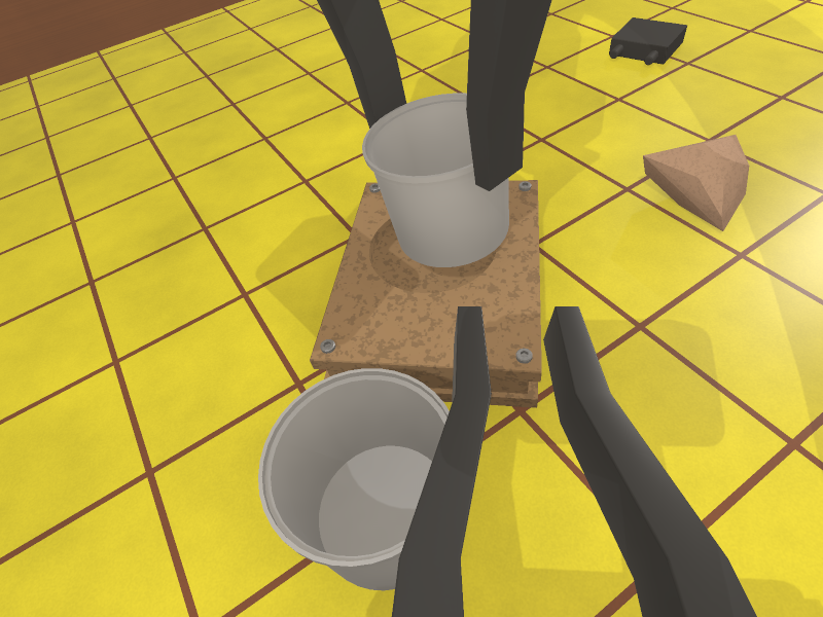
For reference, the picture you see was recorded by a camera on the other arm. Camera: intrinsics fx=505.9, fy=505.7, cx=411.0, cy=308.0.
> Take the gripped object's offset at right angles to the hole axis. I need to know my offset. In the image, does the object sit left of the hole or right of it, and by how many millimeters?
Right of it, 8.8 mm
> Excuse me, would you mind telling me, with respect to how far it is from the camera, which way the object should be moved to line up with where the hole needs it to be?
Nearer the camera
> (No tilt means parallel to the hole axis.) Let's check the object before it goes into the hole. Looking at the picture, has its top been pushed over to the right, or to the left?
Left
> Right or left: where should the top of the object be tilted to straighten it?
right
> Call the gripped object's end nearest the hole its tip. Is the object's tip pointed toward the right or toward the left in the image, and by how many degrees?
Toward the right, 4°
